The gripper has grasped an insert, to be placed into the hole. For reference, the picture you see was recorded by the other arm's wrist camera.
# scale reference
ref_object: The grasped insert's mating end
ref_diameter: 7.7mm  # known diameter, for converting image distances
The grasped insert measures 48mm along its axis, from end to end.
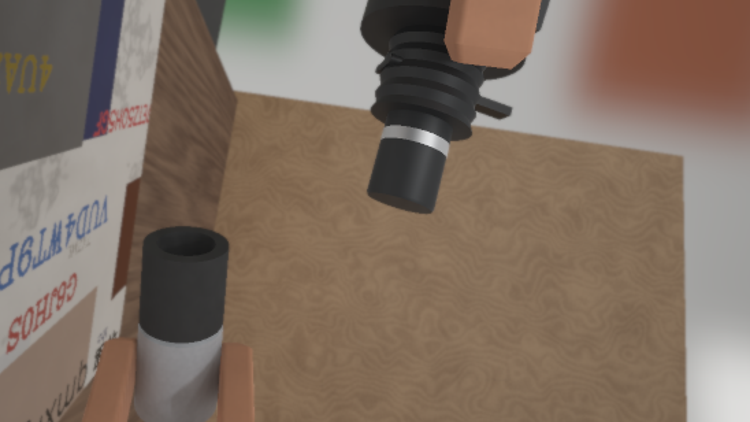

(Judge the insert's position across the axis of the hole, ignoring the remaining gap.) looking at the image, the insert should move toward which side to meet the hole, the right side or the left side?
the left side

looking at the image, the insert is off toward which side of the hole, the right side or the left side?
the right side

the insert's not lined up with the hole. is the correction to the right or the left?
to the left

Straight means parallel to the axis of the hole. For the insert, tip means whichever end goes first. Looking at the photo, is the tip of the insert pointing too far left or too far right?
It's pointing too far left.

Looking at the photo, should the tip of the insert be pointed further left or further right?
It should be pointed further right.

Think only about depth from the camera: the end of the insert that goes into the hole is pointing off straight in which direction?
Toward the camera

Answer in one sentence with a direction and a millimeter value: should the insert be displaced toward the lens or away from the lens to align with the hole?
It should be displaced 9.1 mm away from the lens.

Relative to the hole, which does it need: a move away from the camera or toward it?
away

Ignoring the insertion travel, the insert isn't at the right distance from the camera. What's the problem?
It's too close to the camera.
